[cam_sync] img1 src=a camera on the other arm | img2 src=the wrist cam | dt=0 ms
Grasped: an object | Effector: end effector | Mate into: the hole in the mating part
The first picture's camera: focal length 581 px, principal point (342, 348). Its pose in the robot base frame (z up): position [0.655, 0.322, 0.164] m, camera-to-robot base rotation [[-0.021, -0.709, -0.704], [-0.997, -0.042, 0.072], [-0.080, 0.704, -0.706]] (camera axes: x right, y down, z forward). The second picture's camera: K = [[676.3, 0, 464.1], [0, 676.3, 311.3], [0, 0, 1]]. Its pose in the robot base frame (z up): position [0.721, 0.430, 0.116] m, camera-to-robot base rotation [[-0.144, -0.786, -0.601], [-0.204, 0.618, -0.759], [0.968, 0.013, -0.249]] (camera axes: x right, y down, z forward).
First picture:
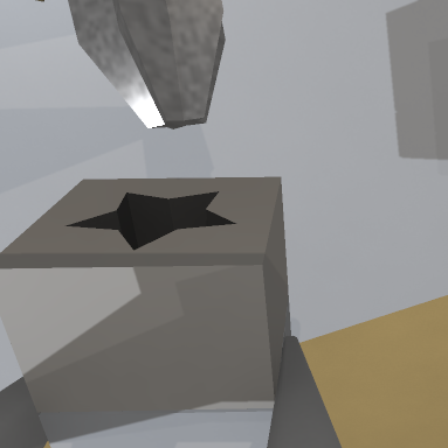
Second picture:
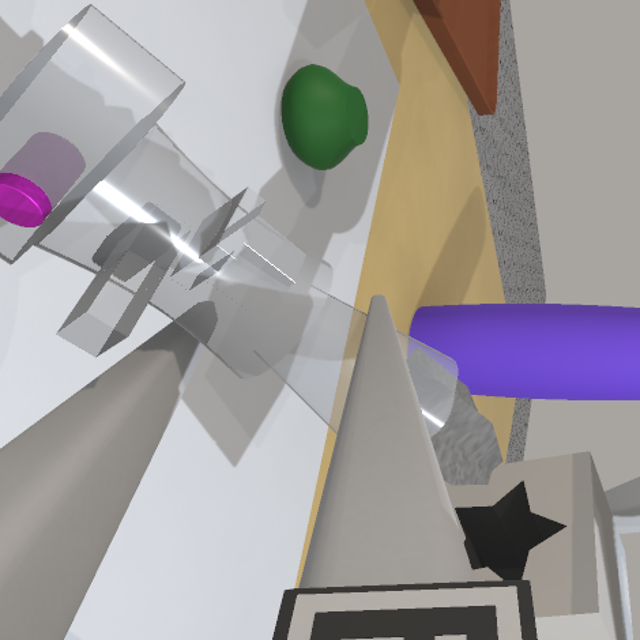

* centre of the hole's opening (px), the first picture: (157, 214)
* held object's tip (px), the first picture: (179, 123)
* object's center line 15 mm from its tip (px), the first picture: (153, 2)
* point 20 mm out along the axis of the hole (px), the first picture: (129, 68)
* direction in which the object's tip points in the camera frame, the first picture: [0.16, 0.96, 0.25]
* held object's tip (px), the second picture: (485, 466)
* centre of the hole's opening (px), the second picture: (501, 533)
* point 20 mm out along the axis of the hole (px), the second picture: (466, 465)
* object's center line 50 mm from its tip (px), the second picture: (277, 314)
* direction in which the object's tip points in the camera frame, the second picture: [0.63, 0.57, 0.53]
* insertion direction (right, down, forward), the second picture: [0.33, 0.77, 0.54]
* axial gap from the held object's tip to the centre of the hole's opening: 13.1 mm
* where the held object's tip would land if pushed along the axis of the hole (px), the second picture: (505, 509)
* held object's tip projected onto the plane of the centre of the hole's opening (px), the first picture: (194, 215)

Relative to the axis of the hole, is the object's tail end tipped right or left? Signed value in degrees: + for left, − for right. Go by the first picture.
3

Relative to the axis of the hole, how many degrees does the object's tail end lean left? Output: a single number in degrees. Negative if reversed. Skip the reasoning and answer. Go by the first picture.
3

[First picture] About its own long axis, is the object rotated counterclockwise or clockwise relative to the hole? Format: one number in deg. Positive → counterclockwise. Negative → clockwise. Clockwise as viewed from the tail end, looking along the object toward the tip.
-8

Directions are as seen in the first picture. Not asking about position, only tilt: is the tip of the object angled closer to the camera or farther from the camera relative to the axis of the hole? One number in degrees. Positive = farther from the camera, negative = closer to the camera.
-21

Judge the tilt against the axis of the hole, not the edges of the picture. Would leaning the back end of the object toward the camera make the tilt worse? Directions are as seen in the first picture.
No

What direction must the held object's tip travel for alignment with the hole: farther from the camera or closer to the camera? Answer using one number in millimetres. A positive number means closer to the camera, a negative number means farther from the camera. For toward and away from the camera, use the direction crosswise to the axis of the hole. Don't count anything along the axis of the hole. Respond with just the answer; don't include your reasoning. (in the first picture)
-2.1

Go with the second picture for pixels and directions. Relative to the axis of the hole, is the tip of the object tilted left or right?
right

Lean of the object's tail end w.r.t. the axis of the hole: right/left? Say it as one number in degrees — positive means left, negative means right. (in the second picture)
21
